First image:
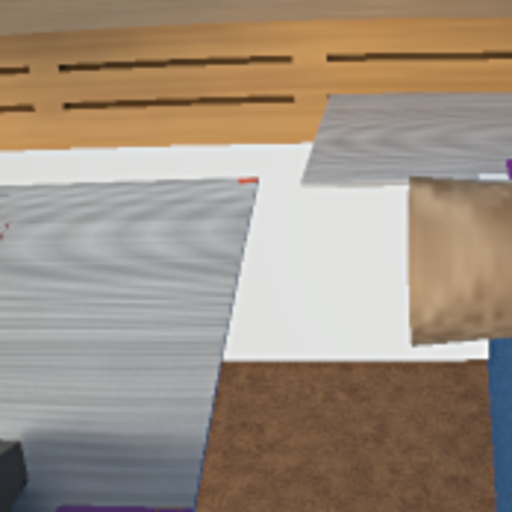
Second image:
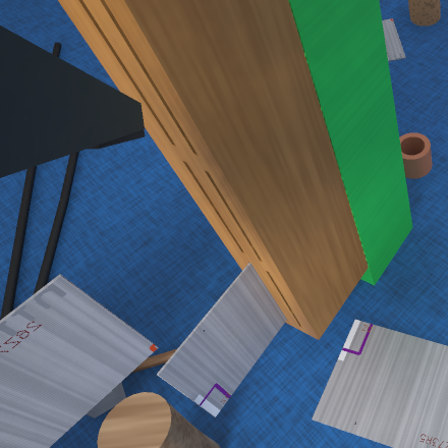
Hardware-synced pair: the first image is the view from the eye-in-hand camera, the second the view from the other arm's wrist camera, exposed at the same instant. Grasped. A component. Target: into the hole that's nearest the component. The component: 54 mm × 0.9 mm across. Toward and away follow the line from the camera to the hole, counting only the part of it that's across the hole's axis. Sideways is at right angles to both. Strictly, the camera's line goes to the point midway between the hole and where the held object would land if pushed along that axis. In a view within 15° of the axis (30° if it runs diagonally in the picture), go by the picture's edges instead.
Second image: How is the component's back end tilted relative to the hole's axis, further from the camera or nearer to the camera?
further
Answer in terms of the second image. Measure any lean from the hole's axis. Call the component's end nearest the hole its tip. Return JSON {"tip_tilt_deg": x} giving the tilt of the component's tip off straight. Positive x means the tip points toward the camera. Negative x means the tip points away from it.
{"tip_tilt_deg": 8.3}
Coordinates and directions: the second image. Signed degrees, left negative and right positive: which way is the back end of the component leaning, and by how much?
-7.3°
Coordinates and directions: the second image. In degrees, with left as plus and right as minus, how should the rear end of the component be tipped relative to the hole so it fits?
-7.3°
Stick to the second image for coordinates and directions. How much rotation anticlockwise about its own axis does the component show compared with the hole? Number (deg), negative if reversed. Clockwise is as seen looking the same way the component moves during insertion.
0.0
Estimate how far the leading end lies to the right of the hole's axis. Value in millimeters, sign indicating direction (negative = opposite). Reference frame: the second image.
-1.4
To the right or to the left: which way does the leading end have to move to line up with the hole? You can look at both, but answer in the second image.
right
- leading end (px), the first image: (116, 183)
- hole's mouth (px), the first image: (175, 102)
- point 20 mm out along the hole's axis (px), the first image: (152, 130)
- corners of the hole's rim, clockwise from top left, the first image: (65, 102), (291, 95), (291, 102), (66, 109)
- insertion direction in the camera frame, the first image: [-0.03, -0.41, 0.91]
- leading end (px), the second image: (115, 315)
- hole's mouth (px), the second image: (217, 212)
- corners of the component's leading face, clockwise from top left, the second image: (63, 276), (155, 344), (156, 346), (65, 278)
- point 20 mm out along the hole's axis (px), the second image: (177, 256)
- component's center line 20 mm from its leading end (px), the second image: (56, 365)
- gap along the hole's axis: 45.1 mm
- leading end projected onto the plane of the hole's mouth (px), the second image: (213, 210)
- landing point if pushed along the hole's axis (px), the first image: (174, 108)
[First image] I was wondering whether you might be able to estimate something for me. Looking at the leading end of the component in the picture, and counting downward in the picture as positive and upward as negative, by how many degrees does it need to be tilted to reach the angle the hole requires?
+10.9°
